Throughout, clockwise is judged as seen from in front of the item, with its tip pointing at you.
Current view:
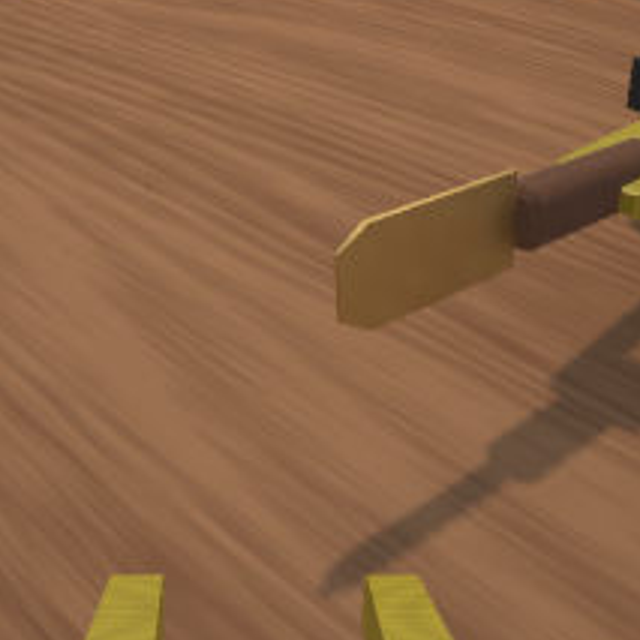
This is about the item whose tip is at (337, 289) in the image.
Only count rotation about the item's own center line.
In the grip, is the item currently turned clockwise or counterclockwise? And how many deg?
Counterclockwise, 6°
